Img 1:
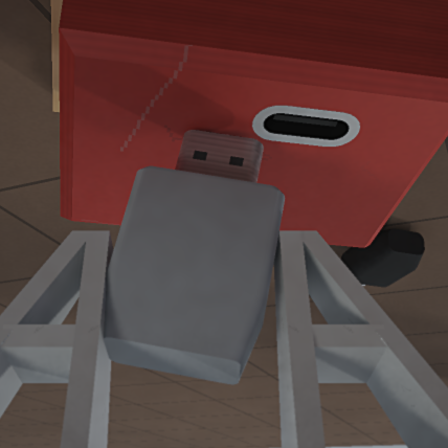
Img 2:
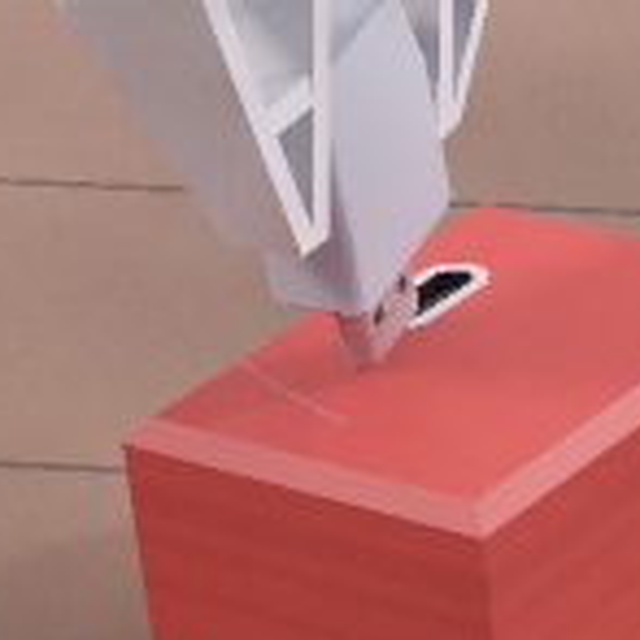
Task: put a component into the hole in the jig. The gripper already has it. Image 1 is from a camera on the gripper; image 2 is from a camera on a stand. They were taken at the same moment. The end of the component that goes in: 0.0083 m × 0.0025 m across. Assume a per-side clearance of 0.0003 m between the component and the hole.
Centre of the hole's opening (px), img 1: (306, 126)
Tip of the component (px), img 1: (224, 140)
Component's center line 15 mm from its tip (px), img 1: (194, 265)
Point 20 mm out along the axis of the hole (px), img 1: (322, 301)
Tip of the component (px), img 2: (383, 336)
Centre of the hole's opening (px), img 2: (426, 296)
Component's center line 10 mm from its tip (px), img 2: (357, 216)
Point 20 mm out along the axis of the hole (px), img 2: (397, 25)
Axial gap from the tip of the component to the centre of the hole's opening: 0.0009 m
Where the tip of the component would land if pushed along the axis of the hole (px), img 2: (384, 348)
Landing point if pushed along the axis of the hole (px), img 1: (223, 133)
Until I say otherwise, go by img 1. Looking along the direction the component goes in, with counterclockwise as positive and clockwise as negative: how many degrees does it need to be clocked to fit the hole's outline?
-10°
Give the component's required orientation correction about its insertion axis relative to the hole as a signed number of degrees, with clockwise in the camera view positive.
10°
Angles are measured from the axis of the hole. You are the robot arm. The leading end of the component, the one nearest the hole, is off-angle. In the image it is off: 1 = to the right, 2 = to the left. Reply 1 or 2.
1
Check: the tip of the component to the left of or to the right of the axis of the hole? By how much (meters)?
0.0084 m left
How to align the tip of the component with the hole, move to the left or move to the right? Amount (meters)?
0.0084 m right
